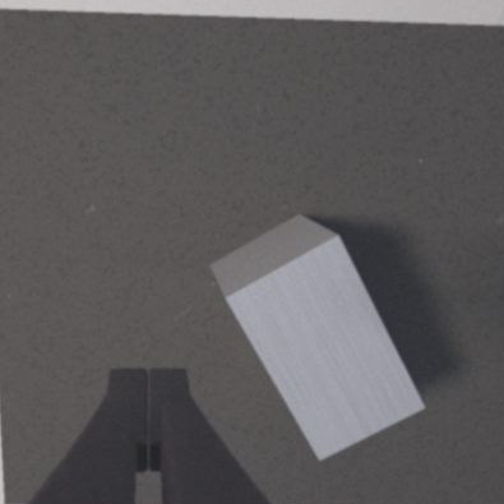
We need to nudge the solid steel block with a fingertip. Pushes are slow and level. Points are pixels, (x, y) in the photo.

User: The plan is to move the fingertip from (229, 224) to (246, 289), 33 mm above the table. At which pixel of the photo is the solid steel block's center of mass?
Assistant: (308, 330)

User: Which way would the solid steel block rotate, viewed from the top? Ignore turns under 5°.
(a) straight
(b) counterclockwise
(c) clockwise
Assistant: b
